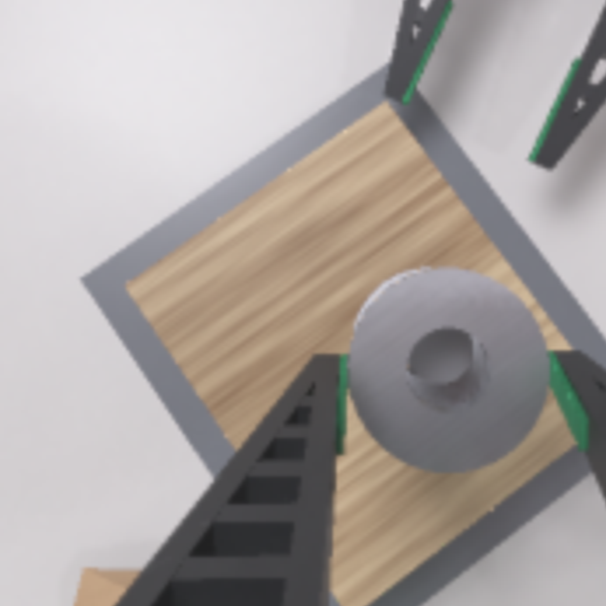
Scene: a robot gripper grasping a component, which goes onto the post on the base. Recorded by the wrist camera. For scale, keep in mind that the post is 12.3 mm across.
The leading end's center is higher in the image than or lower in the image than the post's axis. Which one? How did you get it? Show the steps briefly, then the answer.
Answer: Leading end at (445, 365), post at (438, 348)
Gap along the axis ≈ 13.7 mm
Pushed straight on, it lands at (439, 363)
Its miss has a component of 14.6 px toward the bottom of the picture
Scale that way ≈ 5.77 px/mm
Offset = 14.6 / 5.77 = 2.5 mm
Answer: lower
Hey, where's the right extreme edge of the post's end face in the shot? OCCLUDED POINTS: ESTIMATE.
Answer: (473, 348)
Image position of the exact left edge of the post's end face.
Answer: (404, 348)
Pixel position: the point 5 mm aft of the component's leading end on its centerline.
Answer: (448, 370)
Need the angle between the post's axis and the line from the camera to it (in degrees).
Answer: 4°
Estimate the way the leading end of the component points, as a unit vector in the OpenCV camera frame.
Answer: [0.00, 0.07, 1.00]
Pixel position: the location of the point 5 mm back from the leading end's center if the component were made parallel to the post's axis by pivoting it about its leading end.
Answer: (448, 366)
